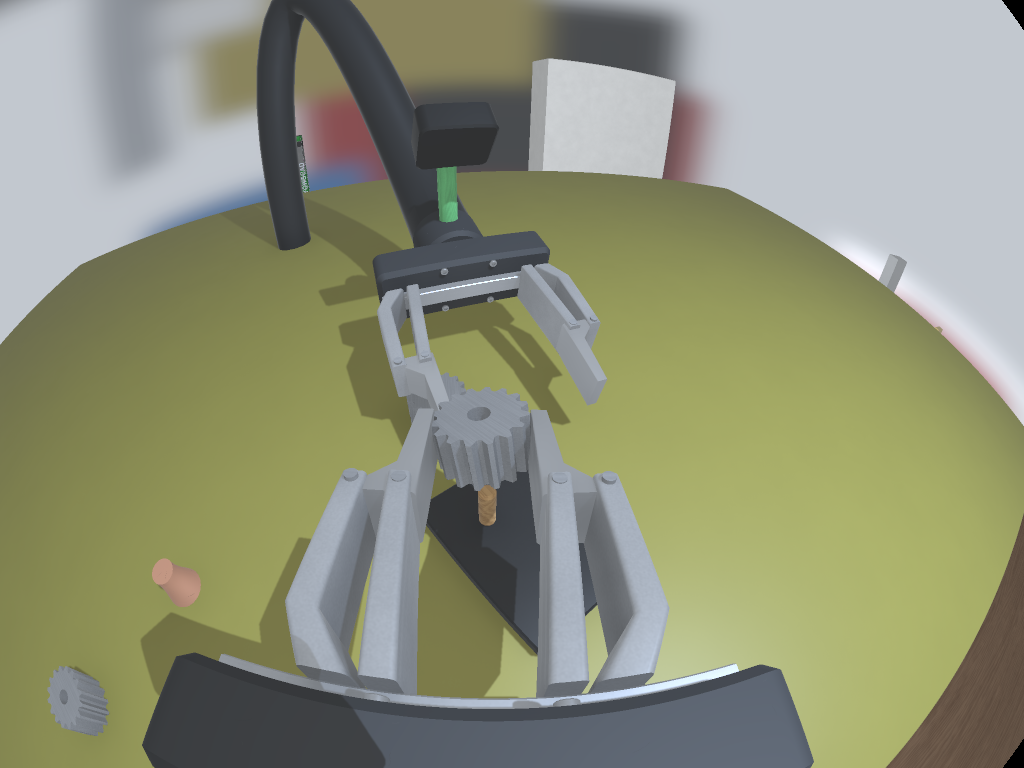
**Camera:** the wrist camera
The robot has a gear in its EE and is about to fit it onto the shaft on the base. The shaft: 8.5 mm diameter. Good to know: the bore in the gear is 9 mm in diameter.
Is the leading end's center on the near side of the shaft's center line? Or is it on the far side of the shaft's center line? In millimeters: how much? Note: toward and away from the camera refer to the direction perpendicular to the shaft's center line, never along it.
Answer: 0.7 mm to the far side
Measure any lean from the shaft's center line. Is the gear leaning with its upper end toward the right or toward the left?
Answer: Its upper end is leaning toward the left.
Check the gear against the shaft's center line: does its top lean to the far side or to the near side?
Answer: far side
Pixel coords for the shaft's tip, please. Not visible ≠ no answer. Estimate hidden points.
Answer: [487, 490]
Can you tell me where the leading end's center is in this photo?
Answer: [486, 457]
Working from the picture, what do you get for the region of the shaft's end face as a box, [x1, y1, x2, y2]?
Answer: [480, 485, 493, 496]
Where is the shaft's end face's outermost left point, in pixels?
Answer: [480, 490]
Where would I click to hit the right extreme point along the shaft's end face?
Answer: [493, 490]
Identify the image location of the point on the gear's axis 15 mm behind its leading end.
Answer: [481, 427]
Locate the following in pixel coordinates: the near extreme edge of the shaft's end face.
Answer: [487, 496]
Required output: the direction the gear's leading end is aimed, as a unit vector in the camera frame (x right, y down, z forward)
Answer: [0.11, 0.85, 0.51]
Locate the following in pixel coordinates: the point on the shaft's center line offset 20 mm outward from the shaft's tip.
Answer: [486, 464]
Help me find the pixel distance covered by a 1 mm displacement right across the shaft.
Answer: 2.2
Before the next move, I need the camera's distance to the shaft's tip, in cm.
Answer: 18.0 cm
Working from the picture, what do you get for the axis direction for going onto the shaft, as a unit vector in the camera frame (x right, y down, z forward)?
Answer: [-0.02, 0.74, 0.67]
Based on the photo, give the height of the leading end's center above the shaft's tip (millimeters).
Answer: 24.3
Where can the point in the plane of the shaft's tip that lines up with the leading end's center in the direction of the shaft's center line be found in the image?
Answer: [486, 489]
